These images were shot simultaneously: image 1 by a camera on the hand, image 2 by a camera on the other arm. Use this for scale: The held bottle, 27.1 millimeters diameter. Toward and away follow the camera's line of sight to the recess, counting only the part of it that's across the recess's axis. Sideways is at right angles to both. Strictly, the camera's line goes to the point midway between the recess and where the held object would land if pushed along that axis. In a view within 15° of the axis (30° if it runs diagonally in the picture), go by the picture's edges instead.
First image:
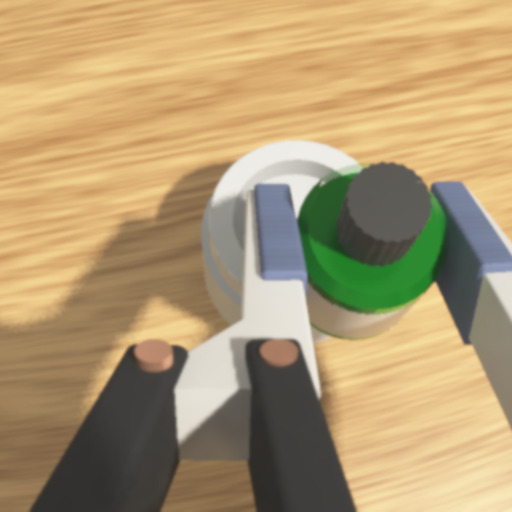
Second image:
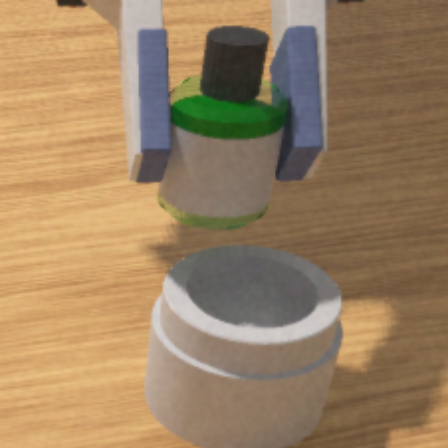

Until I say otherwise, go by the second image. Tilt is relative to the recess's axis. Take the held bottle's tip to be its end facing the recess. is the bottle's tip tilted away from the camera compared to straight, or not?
no

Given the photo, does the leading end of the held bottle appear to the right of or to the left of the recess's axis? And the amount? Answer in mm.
12.9 mm left

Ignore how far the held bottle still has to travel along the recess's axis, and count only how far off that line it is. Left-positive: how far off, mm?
12.9 mm

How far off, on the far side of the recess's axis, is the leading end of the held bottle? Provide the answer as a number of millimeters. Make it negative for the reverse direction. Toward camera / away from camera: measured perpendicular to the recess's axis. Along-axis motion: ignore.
16.6

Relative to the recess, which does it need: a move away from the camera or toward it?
toward
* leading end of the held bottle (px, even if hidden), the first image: [350, 278]
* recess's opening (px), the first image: [300, 218]
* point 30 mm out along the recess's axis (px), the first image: [314, 154]
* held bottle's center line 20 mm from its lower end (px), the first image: [367, 246]
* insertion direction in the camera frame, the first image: [0.00, 0.53, 0.85]
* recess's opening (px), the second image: [251, 290]
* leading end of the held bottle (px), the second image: [211, 207]
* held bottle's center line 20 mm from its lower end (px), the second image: [223, 128]
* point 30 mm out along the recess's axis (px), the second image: [273, 174]
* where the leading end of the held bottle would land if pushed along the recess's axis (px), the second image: [205, 248]
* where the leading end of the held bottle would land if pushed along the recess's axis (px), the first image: [341, 295]

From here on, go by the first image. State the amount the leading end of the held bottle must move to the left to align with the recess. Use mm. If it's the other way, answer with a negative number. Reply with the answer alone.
15.0

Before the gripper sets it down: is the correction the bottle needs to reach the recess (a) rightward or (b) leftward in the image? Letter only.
b
